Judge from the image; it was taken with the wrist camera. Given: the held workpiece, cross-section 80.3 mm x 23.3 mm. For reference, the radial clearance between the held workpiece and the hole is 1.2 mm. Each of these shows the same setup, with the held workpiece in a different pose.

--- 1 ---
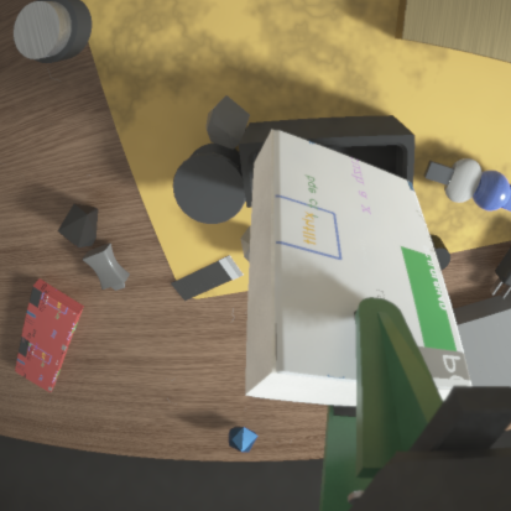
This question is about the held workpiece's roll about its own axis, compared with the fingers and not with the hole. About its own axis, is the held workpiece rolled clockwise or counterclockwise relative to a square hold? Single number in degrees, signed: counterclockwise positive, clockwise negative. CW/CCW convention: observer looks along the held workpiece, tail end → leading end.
-14
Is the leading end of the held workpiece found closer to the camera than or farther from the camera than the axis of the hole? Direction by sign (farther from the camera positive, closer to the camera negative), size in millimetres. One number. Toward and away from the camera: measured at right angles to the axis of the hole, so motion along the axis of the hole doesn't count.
-4.0
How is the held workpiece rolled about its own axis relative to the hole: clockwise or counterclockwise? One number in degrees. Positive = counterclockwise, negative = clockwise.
-29
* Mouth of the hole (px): [329, 171]

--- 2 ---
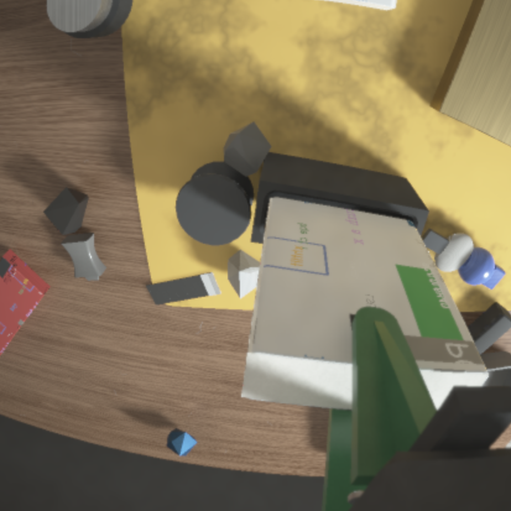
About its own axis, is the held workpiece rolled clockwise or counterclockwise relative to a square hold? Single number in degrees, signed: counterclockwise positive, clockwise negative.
0
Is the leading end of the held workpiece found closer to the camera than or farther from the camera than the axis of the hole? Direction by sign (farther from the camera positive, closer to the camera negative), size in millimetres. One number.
0.0
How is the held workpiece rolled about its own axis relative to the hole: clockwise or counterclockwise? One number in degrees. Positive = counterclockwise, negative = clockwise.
0
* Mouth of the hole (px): [340, 226]

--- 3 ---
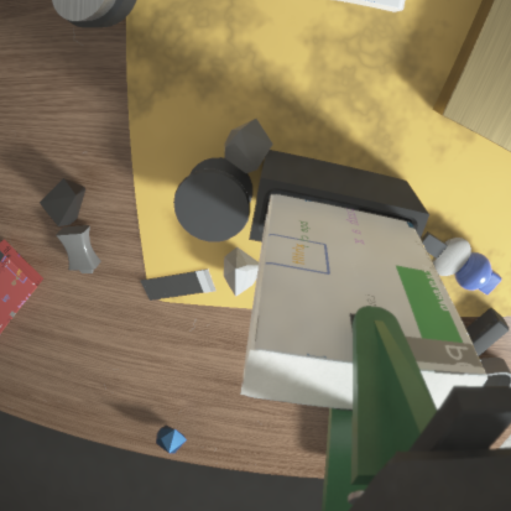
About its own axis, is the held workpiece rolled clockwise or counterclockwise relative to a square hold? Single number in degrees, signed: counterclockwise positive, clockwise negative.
-2
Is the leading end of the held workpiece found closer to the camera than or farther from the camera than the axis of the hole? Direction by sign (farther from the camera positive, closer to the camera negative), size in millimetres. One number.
0.0
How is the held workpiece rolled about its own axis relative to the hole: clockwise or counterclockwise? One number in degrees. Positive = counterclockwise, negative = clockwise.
0
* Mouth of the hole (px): [339, 226]

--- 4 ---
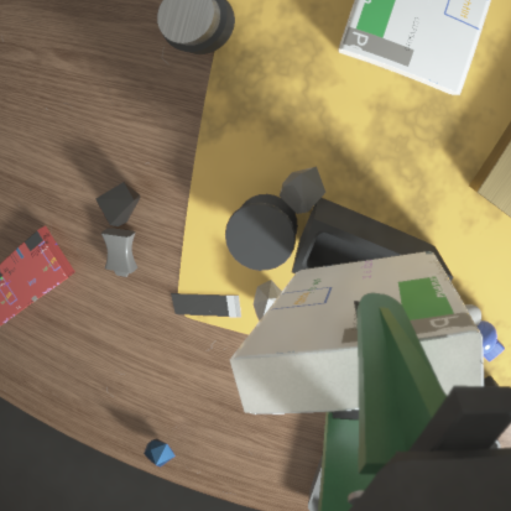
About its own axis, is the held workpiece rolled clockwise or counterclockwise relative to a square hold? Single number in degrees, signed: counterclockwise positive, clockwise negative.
25
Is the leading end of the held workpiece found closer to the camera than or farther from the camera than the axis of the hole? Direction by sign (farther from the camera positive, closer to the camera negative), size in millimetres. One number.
-4.4
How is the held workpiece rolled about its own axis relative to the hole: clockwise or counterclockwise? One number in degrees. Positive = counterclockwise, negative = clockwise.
34
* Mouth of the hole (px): [374, 275]

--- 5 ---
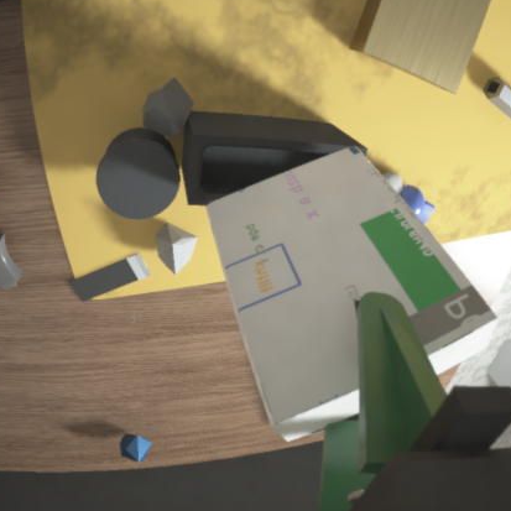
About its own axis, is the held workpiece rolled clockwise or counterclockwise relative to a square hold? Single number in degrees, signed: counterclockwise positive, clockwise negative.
28
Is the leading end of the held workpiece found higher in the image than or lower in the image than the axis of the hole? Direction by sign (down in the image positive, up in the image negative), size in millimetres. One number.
3.8
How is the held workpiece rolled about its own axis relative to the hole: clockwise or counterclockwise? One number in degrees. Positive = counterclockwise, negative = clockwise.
28
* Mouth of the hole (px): [281, 174]

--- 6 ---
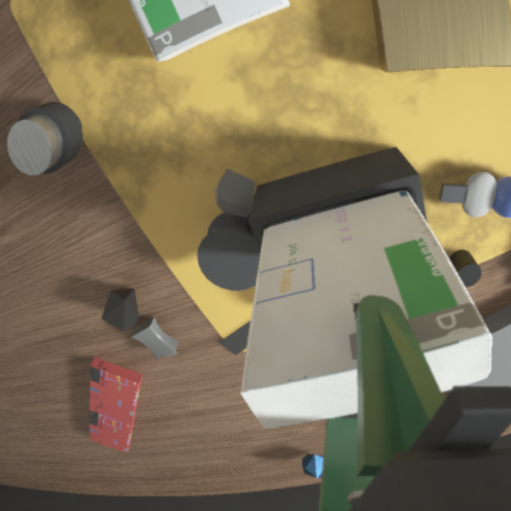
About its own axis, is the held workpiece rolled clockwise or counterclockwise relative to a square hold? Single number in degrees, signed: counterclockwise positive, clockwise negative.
28
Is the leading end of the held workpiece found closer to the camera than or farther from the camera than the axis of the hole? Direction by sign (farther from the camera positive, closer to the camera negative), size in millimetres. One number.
-0.5
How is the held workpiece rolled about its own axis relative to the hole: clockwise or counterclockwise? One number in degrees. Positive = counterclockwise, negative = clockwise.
0
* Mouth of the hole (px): [341, 227]

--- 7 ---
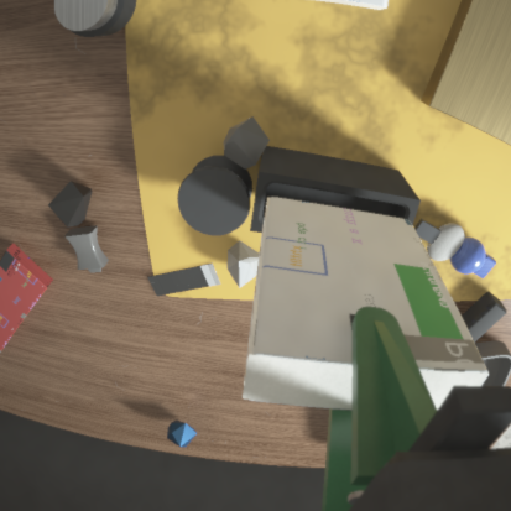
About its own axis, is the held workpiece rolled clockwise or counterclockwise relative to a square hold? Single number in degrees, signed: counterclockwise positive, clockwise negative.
0
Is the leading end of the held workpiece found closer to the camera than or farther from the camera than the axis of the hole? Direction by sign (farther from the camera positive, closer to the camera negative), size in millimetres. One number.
0.1
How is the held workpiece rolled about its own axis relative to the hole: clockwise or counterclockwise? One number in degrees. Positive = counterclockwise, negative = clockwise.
0
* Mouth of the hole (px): [335, 215]

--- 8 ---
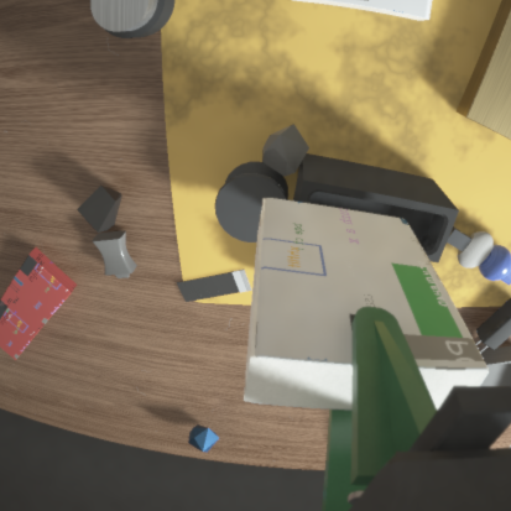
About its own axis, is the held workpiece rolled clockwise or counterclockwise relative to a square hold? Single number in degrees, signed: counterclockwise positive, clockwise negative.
0
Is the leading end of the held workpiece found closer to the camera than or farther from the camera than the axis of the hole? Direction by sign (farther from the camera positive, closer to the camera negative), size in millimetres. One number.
-12.4
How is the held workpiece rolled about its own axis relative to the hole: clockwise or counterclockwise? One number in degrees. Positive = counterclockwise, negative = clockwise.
0
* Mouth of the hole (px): [377, 224]
